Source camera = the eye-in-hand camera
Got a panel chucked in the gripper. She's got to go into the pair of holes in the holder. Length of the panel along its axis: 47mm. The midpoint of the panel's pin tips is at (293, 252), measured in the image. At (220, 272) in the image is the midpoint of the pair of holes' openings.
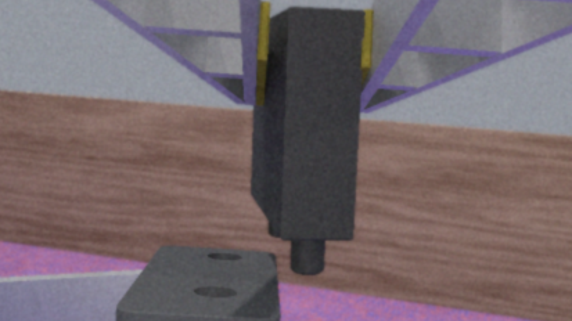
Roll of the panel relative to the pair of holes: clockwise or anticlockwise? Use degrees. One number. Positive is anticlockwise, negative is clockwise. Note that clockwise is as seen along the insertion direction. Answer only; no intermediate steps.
7.4
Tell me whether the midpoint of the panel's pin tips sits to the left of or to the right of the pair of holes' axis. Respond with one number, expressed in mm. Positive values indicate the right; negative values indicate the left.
14
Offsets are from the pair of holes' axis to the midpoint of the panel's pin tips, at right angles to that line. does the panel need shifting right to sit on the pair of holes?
no
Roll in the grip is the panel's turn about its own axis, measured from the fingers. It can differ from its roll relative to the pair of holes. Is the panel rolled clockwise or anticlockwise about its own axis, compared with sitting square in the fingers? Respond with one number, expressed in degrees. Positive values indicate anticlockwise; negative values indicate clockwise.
7.5
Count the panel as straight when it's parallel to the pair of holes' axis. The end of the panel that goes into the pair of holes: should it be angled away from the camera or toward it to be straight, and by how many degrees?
Toward the camera, 2.4°
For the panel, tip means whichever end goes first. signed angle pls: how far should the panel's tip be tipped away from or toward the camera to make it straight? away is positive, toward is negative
-2.4°
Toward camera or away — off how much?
8 mm away from the camera.
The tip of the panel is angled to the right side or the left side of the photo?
It is angled to the right side.
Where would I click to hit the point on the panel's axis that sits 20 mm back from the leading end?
(296, 154)
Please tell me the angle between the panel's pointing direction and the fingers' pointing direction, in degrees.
71.1°
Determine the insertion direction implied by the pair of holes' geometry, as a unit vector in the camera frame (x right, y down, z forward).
[-0.07, 0.99, 0.11]
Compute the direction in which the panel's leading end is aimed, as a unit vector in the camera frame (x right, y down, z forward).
[-0.04, 0.99, 0.15]
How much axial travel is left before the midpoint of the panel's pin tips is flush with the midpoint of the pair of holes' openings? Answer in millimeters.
3 mm
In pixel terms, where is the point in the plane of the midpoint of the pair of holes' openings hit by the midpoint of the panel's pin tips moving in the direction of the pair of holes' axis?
(291, 268)
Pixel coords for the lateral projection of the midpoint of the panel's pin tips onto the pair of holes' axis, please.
(221, 254)
